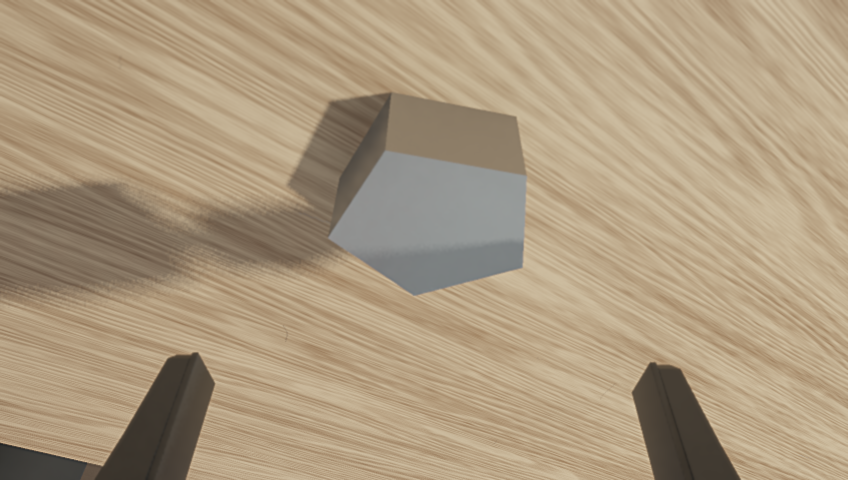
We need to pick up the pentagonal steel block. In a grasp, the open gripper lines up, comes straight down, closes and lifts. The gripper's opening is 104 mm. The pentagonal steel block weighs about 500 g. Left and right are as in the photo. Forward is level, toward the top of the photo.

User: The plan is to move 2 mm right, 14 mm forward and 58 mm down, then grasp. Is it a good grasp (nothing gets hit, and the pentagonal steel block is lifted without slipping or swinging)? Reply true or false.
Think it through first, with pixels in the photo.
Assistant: Open fingertips: (257, 167) and (609, 174)
Their height above the table: 12 mm
Way in: clear.
The fingers overlap it by 15 mm from their tips.
Width at the pads: 52 mm
Once gripped, the pads press on it about 20° from head-on.
Weight: about 500 g
Center of mass: (435, 199), 9 mm horizontally from the middle of where it's gripped
The pads can hold that.
Answer: true

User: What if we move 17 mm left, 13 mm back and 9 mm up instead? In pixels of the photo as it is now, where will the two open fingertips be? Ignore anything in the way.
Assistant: (143, 425) and (565, 435)

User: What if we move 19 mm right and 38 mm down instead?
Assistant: (311, 251) and (672, 259)

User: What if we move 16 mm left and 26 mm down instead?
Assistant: (178, 282) and (558, 290)

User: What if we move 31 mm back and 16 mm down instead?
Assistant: (253, 372) and (596, 379)

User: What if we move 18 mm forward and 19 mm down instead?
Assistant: (208, 258) and (641, 267)

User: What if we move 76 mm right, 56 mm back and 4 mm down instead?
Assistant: (498, 448) and (823, 455)

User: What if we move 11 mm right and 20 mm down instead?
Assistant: (269, 300) and (660, 309)

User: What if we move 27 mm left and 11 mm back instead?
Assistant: (117, 387) and (522, 396)
